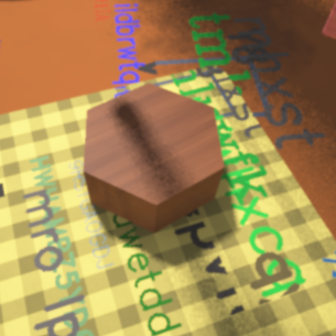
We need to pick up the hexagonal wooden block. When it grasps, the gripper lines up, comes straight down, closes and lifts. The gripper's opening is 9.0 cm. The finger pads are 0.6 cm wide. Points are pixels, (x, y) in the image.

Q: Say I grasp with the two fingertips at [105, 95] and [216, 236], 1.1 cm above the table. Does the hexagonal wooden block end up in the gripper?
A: Yes.
